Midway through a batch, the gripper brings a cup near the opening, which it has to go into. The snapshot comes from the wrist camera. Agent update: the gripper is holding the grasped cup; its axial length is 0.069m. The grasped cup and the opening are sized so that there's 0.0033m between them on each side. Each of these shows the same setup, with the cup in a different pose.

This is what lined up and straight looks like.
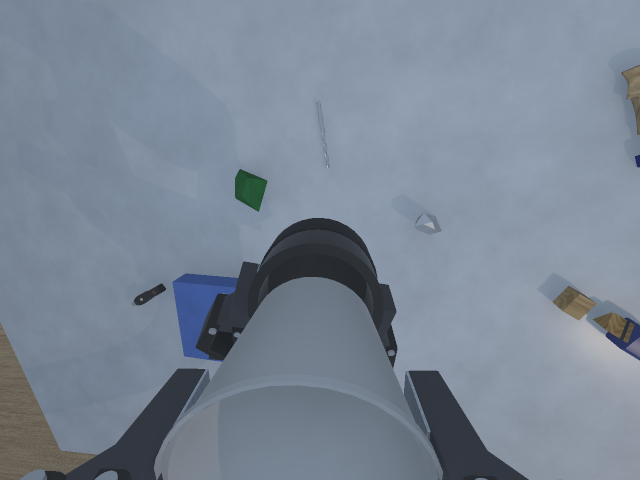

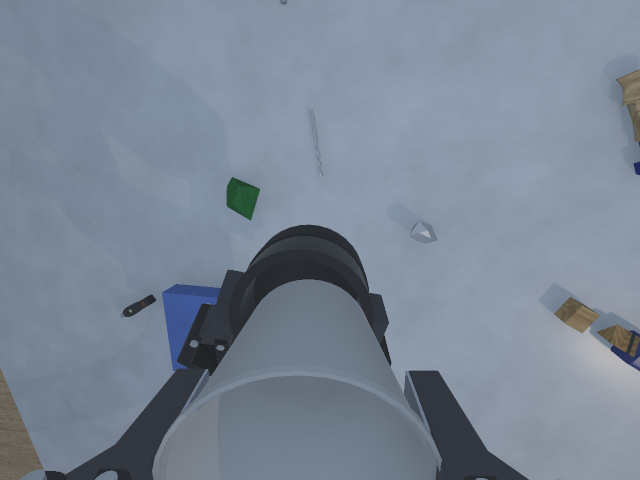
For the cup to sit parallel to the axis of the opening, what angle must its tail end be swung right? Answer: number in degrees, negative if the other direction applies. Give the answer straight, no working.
-2
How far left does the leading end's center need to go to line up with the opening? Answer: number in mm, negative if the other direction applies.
+4.9
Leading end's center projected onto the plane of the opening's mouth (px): [310, 322]

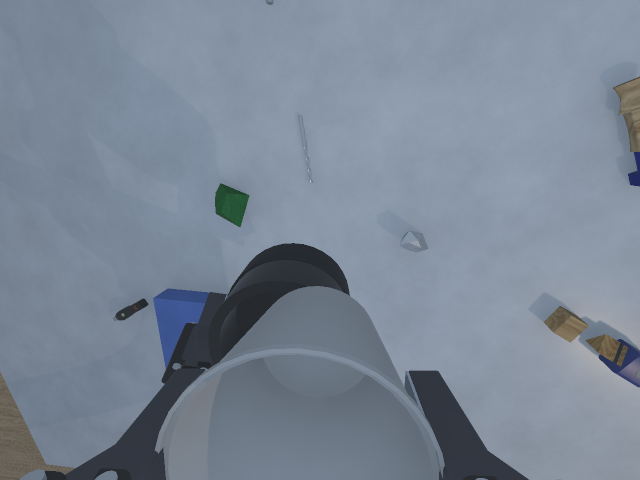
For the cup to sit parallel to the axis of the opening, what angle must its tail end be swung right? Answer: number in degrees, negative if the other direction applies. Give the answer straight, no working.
+3
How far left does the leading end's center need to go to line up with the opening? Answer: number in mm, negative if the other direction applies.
+16.7
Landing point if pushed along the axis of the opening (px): [317, 334]

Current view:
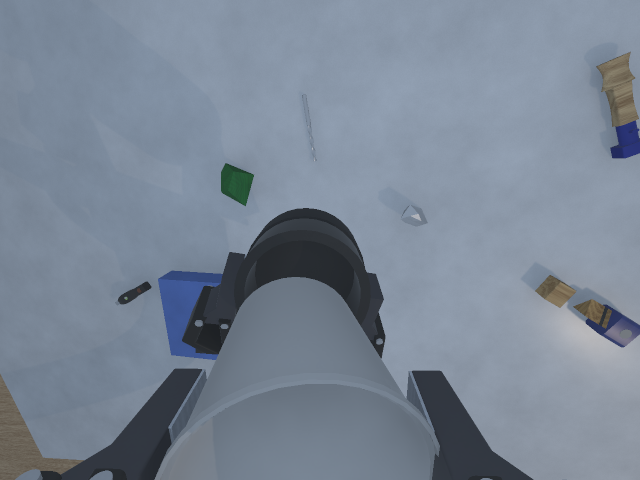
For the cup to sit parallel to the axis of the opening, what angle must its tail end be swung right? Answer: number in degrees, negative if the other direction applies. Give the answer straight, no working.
-6
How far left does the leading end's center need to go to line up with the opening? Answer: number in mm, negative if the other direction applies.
-2.0
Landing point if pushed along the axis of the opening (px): [297, 307]

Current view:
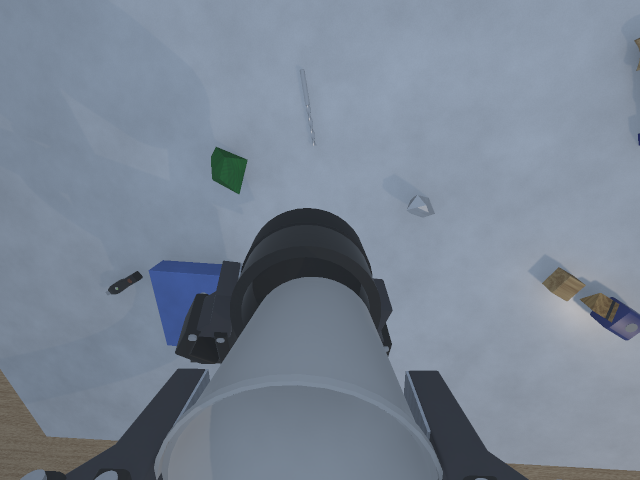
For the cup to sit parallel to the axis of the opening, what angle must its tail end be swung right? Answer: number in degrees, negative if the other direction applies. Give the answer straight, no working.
+3
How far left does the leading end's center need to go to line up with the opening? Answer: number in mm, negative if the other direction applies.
+3.3
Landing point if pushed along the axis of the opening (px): [313, 321]

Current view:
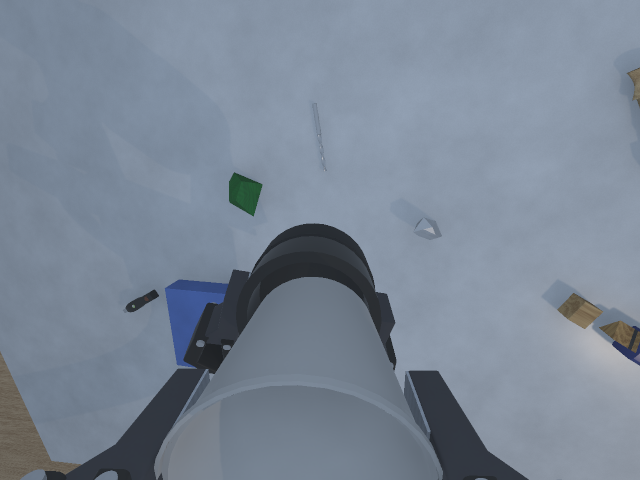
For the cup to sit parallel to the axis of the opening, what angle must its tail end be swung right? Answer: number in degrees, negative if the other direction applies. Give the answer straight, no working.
0
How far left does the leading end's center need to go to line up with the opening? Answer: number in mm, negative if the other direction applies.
+2.9
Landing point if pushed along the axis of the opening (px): [314, 319]

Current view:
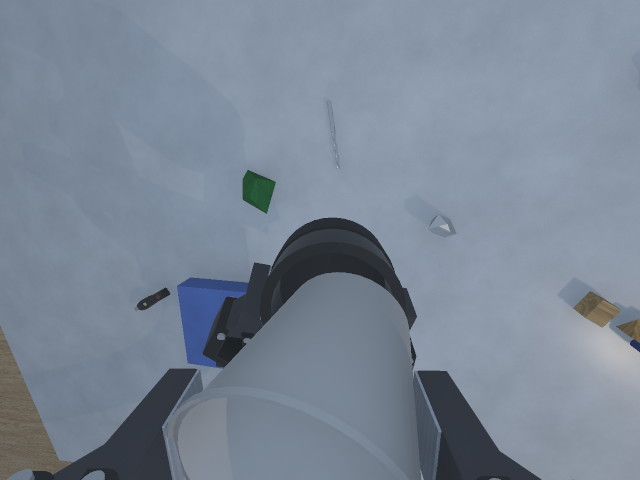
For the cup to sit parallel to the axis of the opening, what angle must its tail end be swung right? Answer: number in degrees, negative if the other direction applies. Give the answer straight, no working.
+16
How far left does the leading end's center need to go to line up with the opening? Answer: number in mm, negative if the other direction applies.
+5.9
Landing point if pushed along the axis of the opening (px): [344, 312]

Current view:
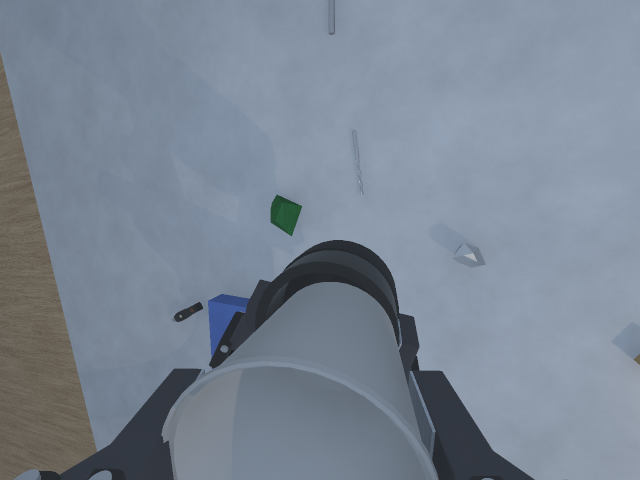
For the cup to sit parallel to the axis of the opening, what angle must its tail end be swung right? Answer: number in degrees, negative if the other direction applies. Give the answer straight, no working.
-1
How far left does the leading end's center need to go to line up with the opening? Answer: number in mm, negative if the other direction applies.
+5.3
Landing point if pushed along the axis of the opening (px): [336, 329]
